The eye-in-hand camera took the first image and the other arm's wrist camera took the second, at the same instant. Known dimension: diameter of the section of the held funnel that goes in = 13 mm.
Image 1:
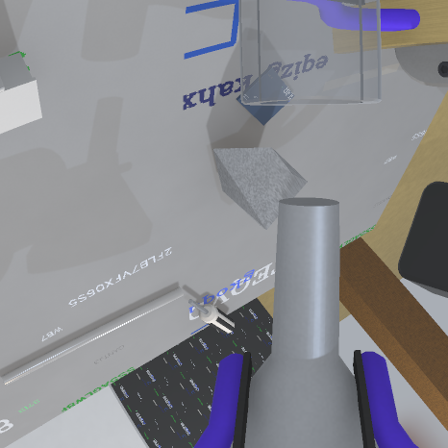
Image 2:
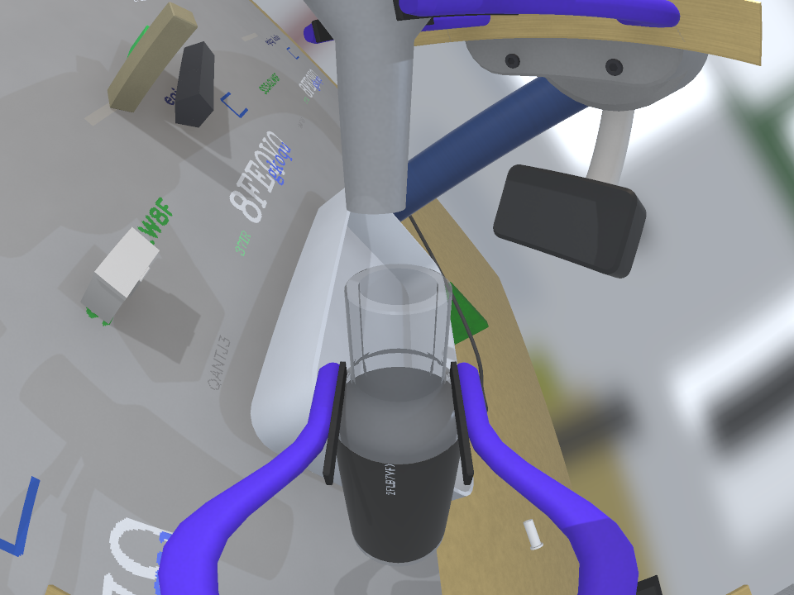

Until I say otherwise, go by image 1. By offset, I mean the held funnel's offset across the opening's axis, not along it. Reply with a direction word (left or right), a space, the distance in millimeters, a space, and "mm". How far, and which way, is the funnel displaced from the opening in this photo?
left 0.6 mm

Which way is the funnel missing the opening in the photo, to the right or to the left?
It's missing it to the left.

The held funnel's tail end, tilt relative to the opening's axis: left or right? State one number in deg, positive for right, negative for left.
-2

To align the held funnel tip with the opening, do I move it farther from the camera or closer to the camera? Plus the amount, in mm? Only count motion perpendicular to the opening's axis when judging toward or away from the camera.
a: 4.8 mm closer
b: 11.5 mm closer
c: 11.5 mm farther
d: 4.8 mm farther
a

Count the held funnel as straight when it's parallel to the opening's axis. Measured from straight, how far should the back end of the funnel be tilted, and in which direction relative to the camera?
2°, away from the camera
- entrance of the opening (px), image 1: (311, 102)
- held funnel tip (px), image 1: (309, 201)
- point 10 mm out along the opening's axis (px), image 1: (312, 165)
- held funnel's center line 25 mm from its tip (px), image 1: (305, 334)
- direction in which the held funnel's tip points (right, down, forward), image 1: [0.02, -0.95, -0.32]
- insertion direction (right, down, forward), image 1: [-0.02, -0.93, -0.36]
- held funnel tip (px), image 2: (376, 207)
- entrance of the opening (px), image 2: (398, 284)
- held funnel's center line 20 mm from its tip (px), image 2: (374, 93)
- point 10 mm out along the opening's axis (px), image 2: (398, 237)
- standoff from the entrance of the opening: 16.8 mm
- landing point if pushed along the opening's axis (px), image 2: (378, 291)
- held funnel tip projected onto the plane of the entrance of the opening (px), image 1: (307, 103)

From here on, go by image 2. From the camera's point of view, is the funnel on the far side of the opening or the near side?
The near side
